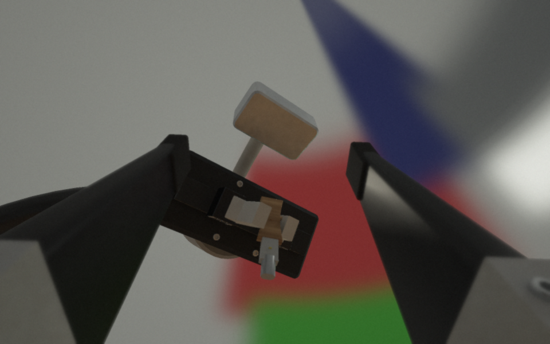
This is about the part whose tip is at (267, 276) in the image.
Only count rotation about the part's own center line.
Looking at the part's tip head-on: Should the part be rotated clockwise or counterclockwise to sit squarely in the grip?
clockwise
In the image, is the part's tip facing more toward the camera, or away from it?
toward
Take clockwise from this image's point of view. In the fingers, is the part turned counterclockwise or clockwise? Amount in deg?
counterclockwise, 21.3°
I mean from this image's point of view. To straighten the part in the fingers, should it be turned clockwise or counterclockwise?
clockwise
